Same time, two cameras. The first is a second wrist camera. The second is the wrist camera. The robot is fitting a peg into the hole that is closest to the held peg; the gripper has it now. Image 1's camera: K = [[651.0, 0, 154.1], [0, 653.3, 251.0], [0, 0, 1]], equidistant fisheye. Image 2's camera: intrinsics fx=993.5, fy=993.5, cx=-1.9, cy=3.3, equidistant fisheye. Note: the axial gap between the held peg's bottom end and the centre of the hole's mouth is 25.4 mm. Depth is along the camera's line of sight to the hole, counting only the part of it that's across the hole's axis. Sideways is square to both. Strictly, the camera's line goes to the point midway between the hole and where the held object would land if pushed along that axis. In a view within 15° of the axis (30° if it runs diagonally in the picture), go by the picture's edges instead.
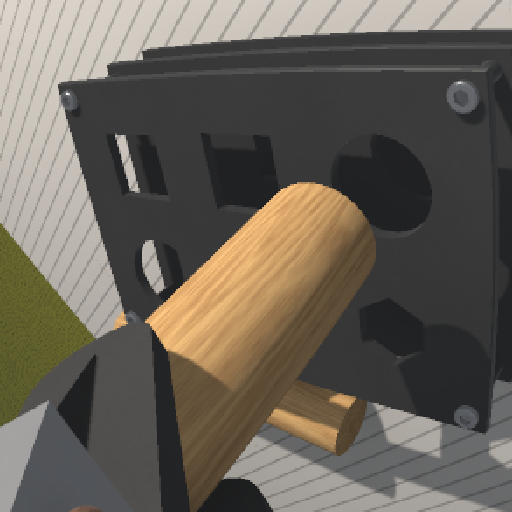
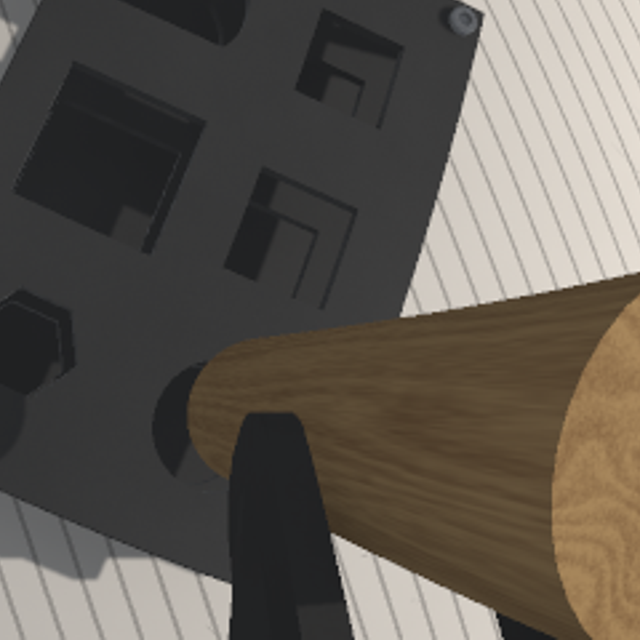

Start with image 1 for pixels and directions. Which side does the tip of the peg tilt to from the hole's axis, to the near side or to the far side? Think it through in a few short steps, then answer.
If it were straight, the peg would be seen about 42° from end-on
It's seen about 40° from end-on
Its rear end leans 42 - 40 = 2° to the near side, so its tip points to the far side
Answer: far side
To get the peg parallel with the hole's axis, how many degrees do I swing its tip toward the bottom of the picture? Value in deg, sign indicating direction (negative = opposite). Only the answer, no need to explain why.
5
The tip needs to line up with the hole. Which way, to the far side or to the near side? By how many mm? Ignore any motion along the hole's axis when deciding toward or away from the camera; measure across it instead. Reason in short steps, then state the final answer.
Image 1: tip at (318, 238), hole at (379, 187)
Image 2: tip at (261, 411), hole at (219, 425)
Let g be the gap along the axis, d the offset away from image 1's camera, and s the offset downward in image 1
s ≈ -0.8 mm
In image 1 it looks 16.2 mm out along the axis: 0.57 g + 0.82 d = 16.2
In image 2 it looks -2.3 mm across the axis (down is positive): -0.94 d + 0.34 s = -2.3
Solving: g = 25.3 mm, d = 2.2 mm
Answer: near side, 2.2 mm
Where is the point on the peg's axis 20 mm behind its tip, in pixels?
(273, 293)
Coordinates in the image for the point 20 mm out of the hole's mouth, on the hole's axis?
(339, 225)
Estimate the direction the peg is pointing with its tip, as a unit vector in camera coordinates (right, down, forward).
[0.59, -0.51, 0.62]
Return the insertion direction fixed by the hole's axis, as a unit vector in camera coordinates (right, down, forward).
[0.67, -0.46, 0.59]
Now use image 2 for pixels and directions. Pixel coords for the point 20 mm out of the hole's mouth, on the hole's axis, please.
(250, 425)
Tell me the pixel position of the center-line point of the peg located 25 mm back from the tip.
(302, 419)
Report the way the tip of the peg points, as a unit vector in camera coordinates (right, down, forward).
[0.02, 0.35, 0.94]
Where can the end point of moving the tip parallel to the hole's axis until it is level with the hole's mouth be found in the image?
(219, 414)
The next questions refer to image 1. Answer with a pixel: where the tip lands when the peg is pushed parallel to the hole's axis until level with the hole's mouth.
(372, 190)
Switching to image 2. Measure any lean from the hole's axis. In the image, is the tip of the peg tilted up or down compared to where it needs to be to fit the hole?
up
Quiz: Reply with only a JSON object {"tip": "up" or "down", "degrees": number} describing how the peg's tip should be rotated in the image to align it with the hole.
{"tip": "down", "degrees": 3}
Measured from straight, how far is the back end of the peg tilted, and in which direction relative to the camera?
5°, toward the camera
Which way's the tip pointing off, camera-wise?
Away from the camera.
